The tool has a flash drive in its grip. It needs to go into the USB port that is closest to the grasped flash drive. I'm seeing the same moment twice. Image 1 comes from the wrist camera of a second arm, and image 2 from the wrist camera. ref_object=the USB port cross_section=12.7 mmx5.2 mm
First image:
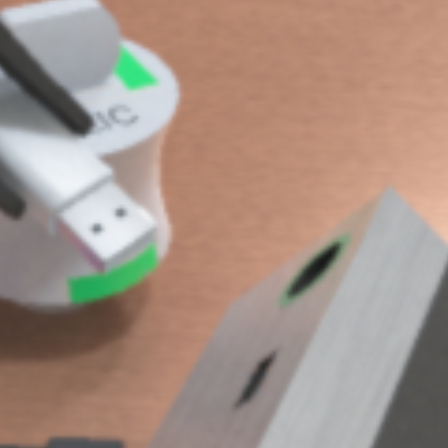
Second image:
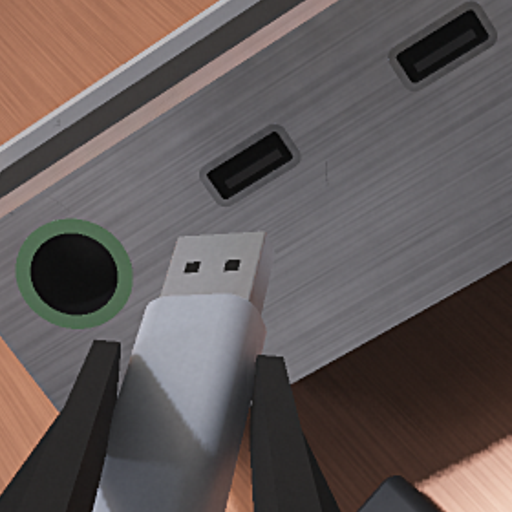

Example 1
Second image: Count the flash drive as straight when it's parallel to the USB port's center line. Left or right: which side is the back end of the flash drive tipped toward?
Left
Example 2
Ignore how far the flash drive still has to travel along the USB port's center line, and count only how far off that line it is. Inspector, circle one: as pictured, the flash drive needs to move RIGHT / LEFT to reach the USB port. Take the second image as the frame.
Right
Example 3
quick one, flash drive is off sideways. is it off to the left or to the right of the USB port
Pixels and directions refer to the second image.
to the left
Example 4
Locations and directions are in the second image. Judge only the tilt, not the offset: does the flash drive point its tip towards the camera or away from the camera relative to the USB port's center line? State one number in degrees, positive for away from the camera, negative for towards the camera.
-27.9
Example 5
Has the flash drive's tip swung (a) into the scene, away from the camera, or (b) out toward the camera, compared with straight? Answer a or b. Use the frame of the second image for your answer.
b
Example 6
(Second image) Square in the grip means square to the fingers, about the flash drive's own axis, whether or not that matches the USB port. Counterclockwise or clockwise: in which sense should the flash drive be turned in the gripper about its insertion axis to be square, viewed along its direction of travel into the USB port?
Clockwise
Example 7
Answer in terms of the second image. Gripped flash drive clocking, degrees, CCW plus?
+22.1°
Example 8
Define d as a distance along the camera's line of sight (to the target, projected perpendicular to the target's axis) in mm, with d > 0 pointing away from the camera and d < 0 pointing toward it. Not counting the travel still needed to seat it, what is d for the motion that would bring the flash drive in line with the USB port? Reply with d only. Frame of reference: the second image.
-1.0
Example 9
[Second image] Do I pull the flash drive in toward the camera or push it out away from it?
Pull it in toward the camera, 1.0 mm.
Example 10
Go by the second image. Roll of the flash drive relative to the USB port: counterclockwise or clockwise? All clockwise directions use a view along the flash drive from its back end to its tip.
clockwise
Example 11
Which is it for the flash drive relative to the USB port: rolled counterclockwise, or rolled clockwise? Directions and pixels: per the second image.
clockwise
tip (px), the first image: (130, 250)
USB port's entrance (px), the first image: (256, 379)
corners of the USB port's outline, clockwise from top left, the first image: (258, 363), (278, 350), (254, 396), (234, 409)
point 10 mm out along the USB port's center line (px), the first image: (214, 339)
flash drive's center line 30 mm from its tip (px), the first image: (15, 136)
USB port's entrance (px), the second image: (249, 165)
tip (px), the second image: (226, 244)
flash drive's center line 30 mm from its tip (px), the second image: (172, 443)
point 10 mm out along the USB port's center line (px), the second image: (246, 187)
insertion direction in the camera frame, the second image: [0.10, -0.32, 0.94]
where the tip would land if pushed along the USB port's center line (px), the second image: (240, 170)
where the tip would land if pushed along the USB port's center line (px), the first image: (260, 373)
